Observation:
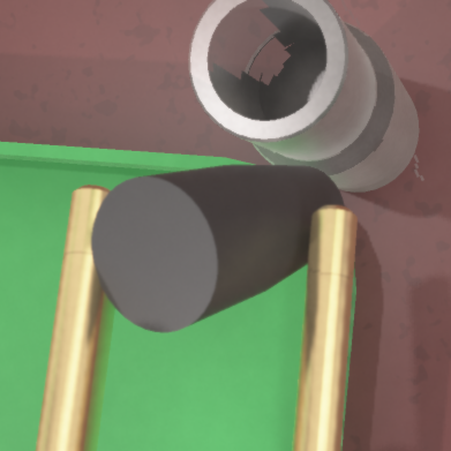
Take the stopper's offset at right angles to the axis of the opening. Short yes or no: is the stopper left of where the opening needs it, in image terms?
No
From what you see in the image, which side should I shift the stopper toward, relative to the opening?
The left
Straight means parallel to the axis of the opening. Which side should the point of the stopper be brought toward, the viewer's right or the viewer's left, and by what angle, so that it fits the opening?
The viewer's left, 19°
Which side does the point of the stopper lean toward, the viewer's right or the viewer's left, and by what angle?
The viewer's right, 19°
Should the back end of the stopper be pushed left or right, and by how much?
Right, 19°
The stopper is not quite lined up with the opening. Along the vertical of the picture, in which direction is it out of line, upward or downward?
Downward
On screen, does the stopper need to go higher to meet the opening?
Yes
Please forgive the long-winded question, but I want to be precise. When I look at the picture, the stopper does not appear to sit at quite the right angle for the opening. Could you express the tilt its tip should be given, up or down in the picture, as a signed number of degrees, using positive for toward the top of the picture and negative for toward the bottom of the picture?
-9°
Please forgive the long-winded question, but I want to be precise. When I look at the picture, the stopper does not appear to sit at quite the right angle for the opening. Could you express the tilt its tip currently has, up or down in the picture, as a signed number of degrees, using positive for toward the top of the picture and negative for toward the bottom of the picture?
+9°
